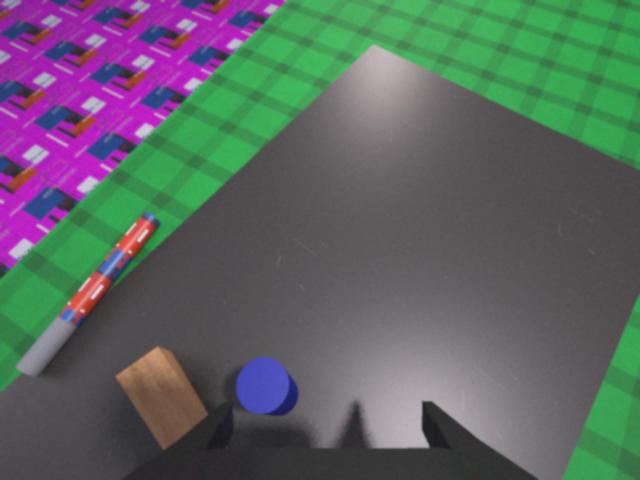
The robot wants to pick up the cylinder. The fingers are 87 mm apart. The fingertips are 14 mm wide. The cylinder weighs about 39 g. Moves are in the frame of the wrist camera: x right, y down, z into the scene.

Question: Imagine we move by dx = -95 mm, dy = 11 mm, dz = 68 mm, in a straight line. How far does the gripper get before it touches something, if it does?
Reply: About 78 mm

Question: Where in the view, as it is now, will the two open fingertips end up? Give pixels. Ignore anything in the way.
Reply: (111, 382) and (245, 381)
